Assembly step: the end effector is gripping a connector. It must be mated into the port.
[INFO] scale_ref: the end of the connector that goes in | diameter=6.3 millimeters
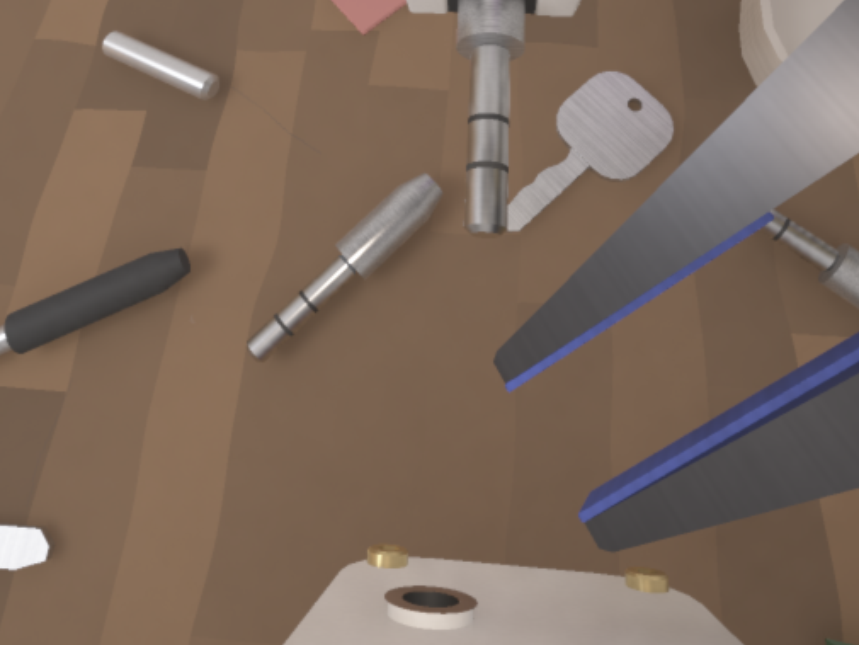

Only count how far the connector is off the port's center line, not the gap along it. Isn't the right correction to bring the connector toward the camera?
Yes
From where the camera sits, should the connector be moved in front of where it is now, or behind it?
in front
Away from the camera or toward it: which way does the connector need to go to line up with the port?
toward
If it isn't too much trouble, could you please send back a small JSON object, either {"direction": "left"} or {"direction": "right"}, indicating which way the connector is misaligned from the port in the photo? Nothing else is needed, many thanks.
{"direction": "right"}
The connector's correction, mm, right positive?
-5.1 mm
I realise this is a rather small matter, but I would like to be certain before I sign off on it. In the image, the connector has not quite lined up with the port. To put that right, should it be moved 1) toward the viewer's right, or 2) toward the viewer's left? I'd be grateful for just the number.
2
